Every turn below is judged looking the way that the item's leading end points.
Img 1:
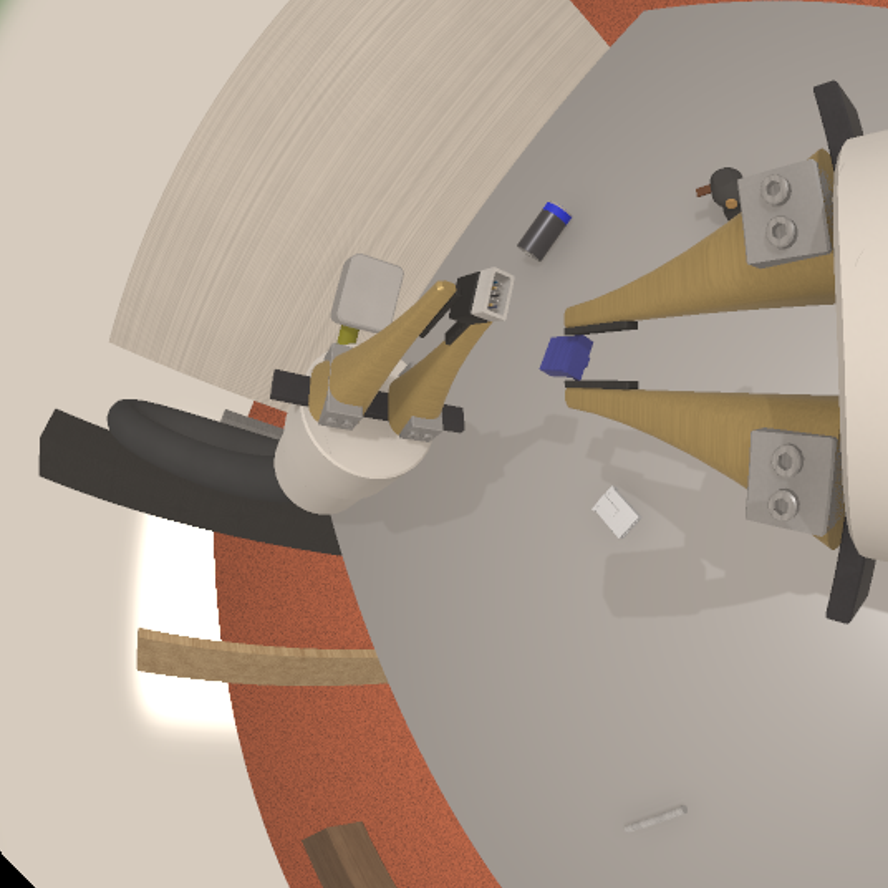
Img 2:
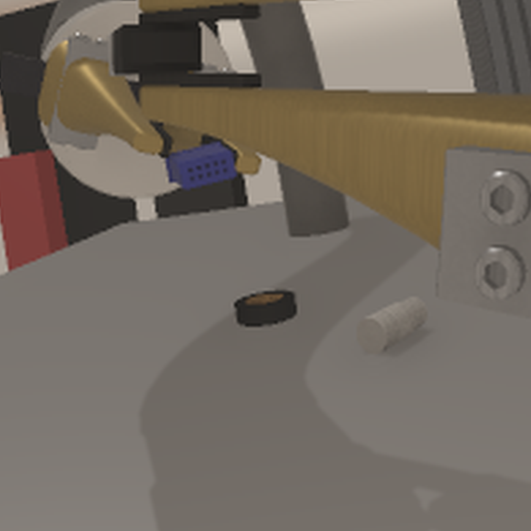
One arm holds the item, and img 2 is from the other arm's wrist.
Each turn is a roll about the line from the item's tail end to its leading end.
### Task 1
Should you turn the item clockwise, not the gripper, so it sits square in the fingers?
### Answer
no
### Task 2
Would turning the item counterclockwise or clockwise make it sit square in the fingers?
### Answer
counterclockwise
